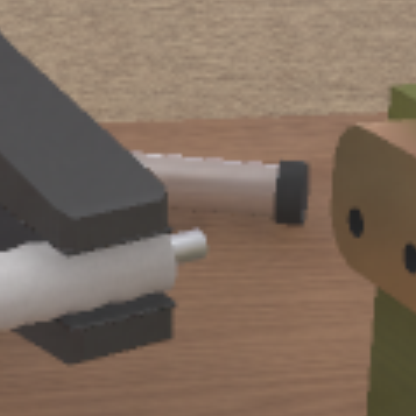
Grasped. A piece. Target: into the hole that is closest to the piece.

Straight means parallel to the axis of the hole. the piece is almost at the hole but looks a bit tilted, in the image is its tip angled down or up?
its tip is angled up.

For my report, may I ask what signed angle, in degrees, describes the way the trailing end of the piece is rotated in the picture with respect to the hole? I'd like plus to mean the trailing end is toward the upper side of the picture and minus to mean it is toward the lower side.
-5°
